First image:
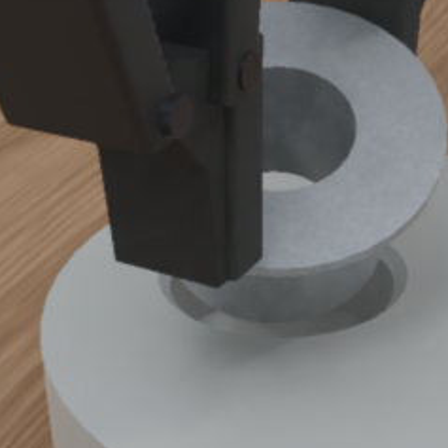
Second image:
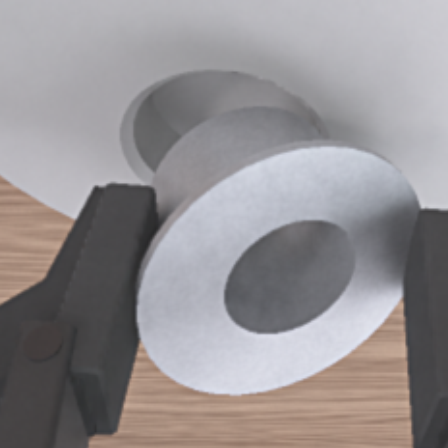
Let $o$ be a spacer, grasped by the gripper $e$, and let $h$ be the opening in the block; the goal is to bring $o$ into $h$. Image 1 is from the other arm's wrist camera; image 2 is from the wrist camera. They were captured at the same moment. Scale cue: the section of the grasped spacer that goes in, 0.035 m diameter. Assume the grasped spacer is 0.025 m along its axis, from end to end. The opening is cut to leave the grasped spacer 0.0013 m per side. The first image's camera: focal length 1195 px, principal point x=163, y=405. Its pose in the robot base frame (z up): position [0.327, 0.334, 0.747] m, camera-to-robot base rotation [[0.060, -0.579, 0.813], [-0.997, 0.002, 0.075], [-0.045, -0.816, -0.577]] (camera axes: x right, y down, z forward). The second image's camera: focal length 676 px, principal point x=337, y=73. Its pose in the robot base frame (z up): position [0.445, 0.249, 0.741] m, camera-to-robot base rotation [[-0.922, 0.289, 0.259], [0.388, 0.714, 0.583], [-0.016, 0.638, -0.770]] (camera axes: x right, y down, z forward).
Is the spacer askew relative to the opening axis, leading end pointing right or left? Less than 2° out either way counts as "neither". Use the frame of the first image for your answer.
neither

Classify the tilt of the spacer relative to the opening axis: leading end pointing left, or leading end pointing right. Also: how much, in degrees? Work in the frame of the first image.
left, 1°

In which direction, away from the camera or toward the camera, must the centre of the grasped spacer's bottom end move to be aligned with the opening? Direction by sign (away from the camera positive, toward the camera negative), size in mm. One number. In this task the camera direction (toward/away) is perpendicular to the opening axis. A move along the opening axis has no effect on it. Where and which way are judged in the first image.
4

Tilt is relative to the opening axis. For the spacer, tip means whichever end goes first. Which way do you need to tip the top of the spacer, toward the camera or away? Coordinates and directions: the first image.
away

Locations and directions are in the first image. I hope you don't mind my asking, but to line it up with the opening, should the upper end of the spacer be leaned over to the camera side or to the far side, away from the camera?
Far side
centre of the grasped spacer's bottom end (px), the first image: x=273, y=228
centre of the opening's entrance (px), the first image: x=281, y=271
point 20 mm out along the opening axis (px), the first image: x=283, y=159
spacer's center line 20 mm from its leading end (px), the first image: x=277, y=148
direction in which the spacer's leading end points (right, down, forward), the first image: [0.06, 0.44, 0.89]
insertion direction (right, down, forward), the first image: [0.05, 0.82, 0.58]
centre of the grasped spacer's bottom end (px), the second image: x=244, y=190
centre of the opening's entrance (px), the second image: x=226, y=151
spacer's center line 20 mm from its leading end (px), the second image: x=282, y=259
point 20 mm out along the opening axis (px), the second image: x=210, y=234
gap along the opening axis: 10 mm
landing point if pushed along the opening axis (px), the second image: x=250, y=150
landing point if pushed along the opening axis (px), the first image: x=272, y=284

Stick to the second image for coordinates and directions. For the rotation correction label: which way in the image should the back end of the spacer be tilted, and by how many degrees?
Left, 22°

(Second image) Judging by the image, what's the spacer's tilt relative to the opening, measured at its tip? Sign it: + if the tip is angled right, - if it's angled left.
-22°
